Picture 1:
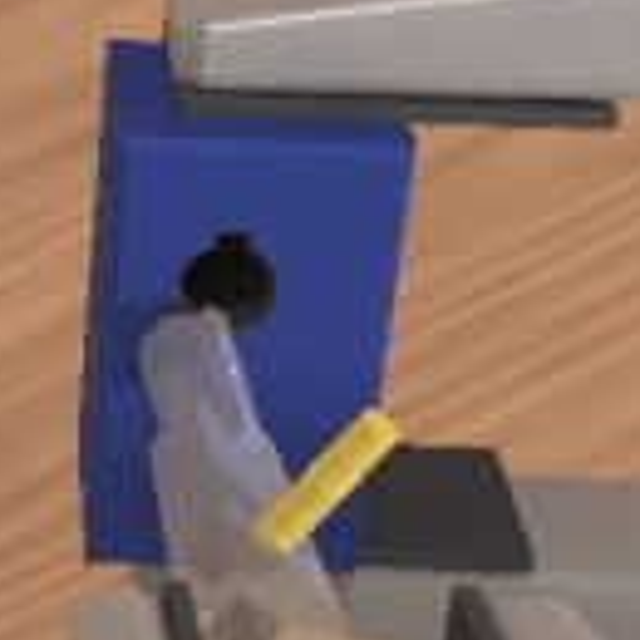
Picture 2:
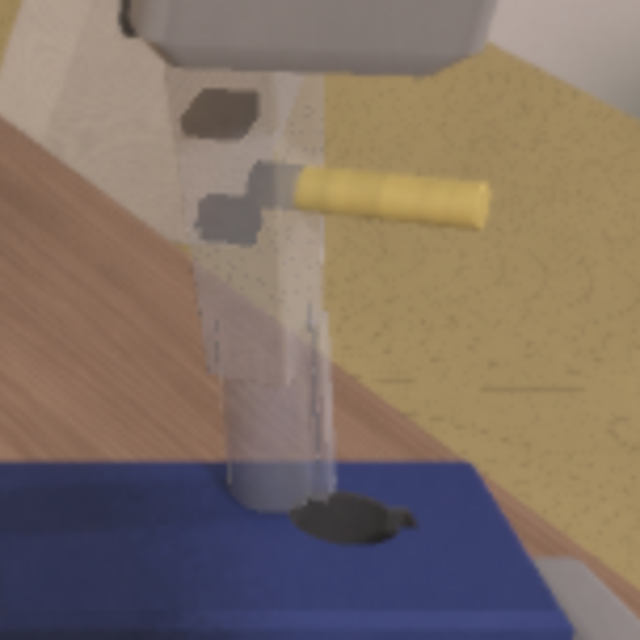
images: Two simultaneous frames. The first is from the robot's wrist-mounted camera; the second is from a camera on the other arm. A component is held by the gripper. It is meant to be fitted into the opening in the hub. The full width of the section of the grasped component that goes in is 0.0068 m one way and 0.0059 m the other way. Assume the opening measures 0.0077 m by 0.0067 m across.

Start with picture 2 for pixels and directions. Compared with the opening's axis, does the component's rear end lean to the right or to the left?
left
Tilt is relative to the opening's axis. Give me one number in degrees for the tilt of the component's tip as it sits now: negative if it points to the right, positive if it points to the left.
-8°
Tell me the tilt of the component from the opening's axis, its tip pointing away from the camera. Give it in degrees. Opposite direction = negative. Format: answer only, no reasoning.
10
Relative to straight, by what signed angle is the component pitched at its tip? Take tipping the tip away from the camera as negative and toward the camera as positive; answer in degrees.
-10°
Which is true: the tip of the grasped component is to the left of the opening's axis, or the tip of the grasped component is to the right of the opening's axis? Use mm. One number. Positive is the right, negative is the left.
-5
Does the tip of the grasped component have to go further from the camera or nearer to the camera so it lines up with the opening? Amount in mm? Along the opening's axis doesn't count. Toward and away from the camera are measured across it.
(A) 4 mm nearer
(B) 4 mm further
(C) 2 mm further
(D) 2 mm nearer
D
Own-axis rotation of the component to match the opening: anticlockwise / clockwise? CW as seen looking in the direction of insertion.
anticlockwise
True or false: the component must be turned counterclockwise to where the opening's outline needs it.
True
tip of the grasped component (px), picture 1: (181, 345)
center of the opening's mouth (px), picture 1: (225, 290)
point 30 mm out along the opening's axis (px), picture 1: (266, 508)
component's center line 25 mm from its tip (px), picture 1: (251, 589)
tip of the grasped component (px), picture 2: (274, 485)
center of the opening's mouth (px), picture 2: (344, 517)
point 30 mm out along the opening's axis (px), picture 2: (413, 65)
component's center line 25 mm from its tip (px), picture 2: (251, 149)
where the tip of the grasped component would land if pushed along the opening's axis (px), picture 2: (272, 496)
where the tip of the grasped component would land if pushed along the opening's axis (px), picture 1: (180, 340)
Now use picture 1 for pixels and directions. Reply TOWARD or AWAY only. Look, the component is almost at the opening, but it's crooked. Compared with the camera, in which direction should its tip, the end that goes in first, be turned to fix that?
AWAY
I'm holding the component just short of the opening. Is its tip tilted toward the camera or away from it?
Toward the camera.
